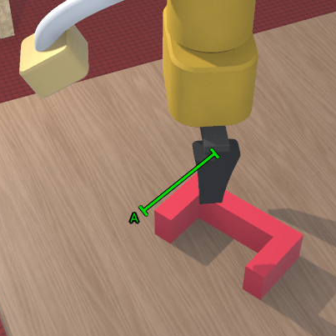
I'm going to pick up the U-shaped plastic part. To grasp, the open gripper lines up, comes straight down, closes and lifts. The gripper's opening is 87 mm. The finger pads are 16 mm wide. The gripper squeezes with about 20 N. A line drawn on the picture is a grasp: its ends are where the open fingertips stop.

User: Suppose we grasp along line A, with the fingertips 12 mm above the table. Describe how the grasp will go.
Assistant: The fingers miss it, and close on air.
